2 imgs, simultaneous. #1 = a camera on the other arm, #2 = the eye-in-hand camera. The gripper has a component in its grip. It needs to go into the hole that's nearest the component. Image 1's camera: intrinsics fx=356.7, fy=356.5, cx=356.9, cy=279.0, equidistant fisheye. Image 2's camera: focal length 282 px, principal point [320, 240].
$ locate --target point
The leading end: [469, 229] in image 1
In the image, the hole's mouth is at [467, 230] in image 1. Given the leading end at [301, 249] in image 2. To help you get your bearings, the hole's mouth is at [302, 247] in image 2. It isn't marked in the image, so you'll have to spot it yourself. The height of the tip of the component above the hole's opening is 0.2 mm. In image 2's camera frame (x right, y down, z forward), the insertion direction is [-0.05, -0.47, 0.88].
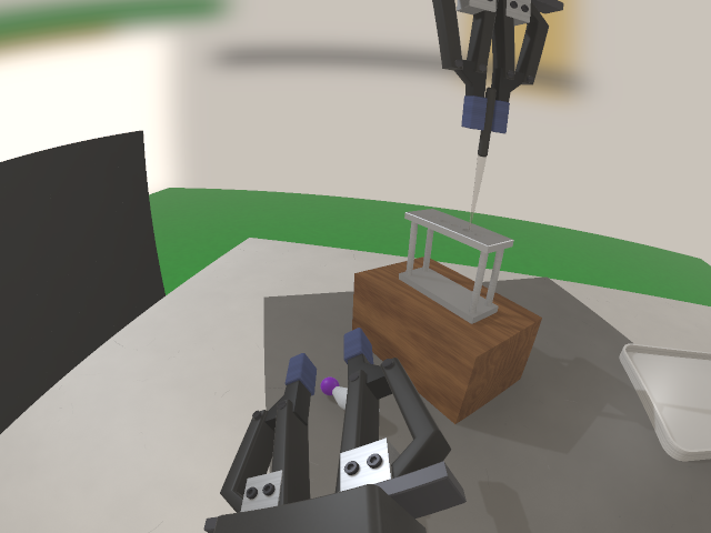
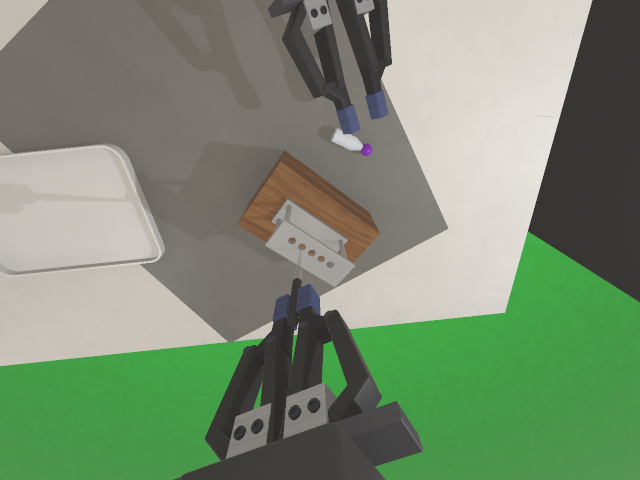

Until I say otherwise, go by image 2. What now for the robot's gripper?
Swing the component's back end 2 degrees to the right and 3 degrees further from the camera, pivoting on its leading end. Move the component 0.8 mm to the right and 2.1 mm nearer to the camera. Then slide it straight in.
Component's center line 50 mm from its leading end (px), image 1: [482, 155]
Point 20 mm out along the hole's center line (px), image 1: [472, 200]
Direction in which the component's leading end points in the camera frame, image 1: [-0.06, 0.87, 0.50]
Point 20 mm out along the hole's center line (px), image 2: [301, 259]
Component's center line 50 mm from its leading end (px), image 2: [297, 281]
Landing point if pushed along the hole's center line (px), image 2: [301, 249]
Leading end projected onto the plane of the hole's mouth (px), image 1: [469, 229]
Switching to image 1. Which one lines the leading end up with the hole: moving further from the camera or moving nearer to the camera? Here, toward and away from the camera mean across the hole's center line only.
Nearer
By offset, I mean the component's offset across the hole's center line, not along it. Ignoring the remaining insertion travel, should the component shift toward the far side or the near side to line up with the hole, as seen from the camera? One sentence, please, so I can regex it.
It should shift toward the near side.
